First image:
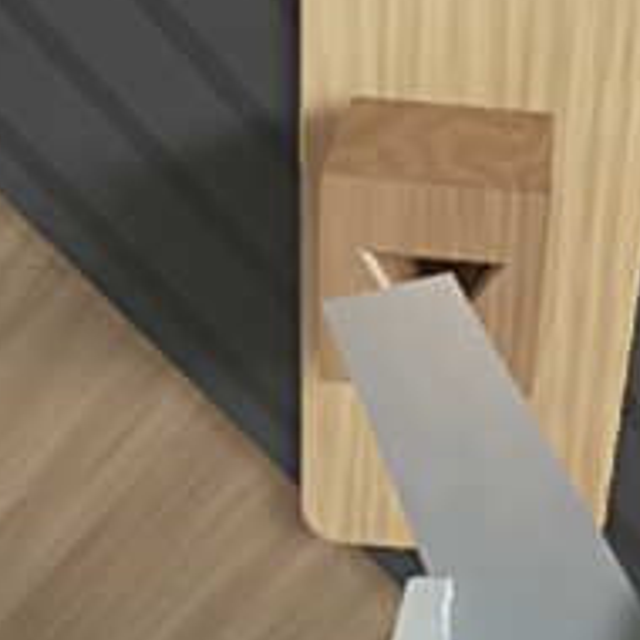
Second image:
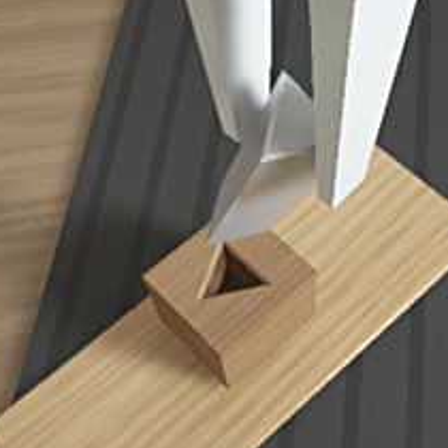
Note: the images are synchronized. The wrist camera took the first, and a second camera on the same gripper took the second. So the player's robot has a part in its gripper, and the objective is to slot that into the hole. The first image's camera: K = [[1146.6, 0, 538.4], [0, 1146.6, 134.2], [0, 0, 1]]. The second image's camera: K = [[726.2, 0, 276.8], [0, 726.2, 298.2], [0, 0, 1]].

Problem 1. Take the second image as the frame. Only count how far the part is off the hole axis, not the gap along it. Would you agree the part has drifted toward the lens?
No

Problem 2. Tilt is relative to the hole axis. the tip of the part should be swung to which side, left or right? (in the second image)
right

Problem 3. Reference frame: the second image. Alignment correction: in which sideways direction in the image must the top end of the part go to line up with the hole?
Left

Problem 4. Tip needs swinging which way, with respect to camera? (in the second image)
Toward the camera.

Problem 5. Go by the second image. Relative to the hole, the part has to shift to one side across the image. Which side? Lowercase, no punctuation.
left

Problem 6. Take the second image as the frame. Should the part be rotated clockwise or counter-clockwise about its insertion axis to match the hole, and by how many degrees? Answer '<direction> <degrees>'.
clockwise 5

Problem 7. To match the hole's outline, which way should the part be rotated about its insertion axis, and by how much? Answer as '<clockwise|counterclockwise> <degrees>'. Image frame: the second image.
clockwise 5
